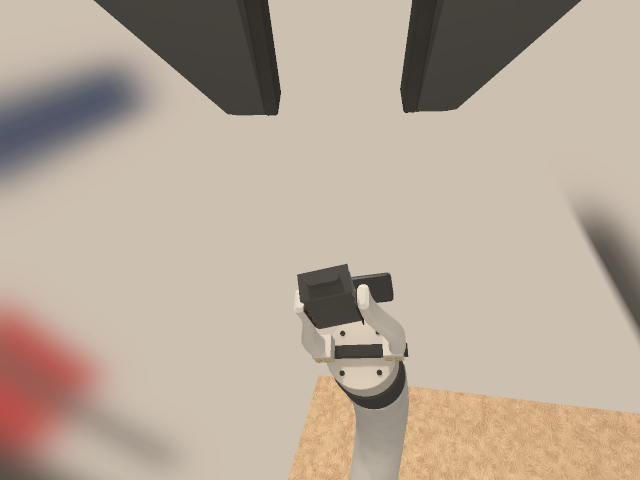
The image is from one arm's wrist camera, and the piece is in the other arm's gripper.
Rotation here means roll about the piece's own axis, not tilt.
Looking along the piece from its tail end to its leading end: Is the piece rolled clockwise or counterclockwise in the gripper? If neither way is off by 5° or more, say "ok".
clockwise
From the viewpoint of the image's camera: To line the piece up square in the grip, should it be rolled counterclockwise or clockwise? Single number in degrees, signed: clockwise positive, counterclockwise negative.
10
